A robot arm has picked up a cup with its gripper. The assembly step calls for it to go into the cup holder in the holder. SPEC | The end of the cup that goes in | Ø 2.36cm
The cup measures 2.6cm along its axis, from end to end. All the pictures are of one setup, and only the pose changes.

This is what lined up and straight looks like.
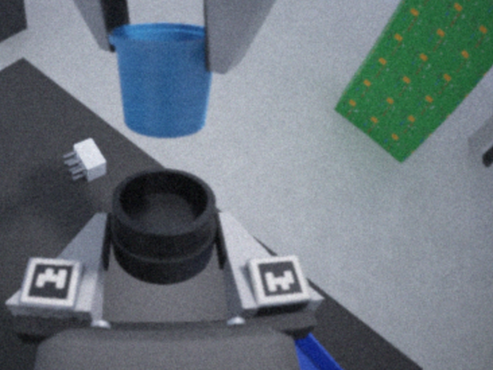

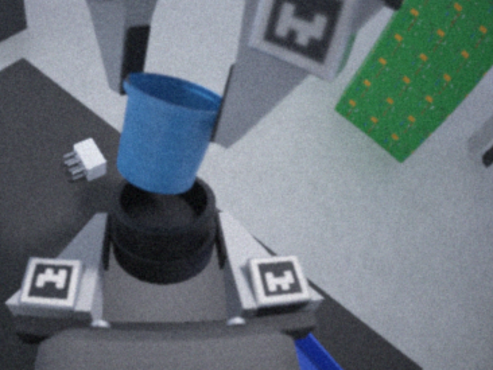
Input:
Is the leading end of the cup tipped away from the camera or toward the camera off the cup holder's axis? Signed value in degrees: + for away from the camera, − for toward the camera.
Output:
-4

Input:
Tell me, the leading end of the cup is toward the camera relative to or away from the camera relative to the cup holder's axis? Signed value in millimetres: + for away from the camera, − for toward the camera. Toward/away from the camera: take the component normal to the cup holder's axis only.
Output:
-4

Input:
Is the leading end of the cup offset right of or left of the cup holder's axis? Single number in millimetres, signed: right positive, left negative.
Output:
-3
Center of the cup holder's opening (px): (163, 196)
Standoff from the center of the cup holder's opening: 14 mm

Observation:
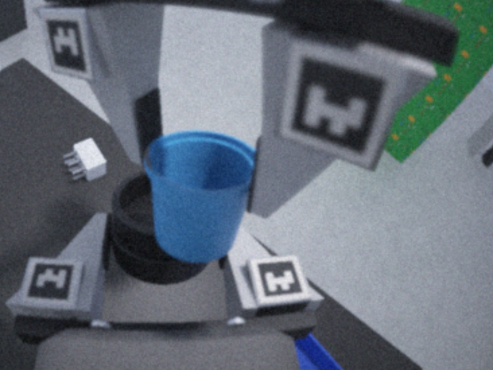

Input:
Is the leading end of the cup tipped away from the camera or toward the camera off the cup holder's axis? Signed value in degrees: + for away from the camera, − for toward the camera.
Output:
-1

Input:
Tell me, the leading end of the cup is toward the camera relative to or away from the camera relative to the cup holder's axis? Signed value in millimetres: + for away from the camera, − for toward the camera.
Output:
-17

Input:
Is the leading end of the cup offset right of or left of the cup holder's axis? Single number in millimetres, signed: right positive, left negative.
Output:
11
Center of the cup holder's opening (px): (163, 196)
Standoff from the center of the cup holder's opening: 2 mm

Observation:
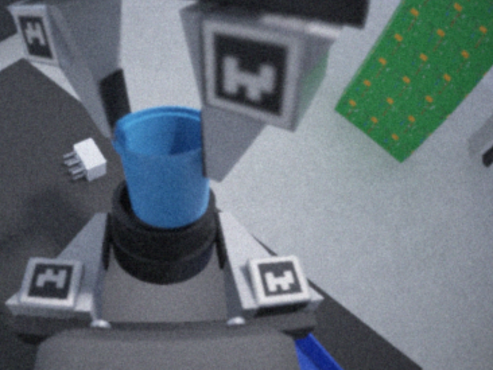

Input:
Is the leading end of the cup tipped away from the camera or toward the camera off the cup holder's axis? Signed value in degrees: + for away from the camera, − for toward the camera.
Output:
1

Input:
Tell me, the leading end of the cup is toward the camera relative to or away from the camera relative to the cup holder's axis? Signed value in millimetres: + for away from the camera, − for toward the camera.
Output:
-6

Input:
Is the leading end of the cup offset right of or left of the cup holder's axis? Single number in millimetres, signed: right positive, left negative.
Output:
2
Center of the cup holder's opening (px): (163, 196)
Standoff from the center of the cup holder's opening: 4 mm

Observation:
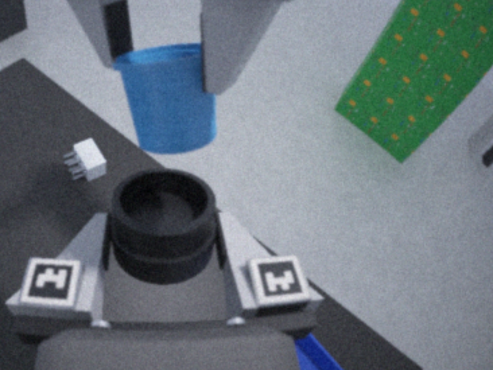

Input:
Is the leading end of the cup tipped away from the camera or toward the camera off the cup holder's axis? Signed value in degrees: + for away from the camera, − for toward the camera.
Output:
-5

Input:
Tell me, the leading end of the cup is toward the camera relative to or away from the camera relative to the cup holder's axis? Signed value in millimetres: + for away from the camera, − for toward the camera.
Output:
1

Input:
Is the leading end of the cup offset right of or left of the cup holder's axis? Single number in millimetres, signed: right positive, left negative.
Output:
4
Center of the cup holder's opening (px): (163, 196)
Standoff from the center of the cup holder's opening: 23 mm

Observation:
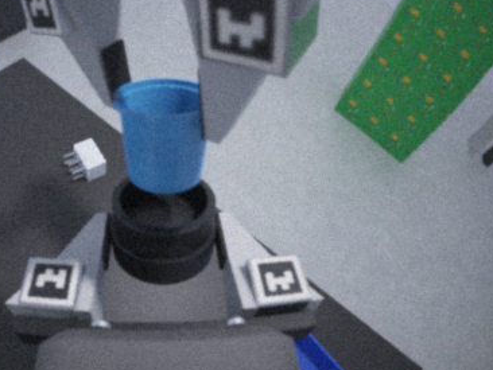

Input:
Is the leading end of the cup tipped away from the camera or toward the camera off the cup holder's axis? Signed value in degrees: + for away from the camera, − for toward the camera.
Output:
0

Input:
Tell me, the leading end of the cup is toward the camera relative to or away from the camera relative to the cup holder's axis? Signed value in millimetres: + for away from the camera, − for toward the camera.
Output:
0

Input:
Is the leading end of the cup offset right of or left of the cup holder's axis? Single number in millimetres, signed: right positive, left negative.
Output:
0
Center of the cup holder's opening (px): (163, 196)
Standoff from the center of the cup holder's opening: 11 mm

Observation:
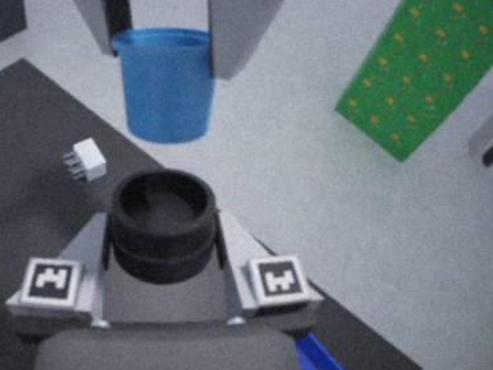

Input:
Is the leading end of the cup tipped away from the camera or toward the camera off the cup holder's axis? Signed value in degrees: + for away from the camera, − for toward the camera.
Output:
0

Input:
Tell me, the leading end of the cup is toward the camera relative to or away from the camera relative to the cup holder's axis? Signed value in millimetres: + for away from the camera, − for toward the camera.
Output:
-1

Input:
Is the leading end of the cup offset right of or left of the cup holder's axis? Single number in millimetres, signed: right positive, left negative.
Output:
1
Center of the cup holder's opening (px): (163, 196)
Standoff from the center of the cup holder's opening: 28 mm

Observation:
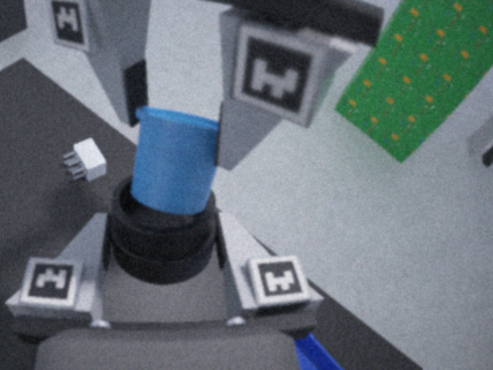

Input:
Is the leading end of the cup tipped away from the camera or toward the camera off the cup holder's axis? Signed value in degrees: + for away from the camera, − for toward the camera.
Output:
-18

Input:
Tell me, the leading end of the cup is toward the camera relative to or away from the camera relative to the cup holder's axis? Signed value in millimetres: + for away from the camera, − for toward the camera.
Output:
-6

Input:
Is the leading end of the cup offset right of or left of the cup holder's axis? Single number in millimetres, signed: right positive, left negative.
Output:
2
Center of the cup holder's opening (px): (163, 196)
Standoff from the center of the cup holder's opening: 4 mm
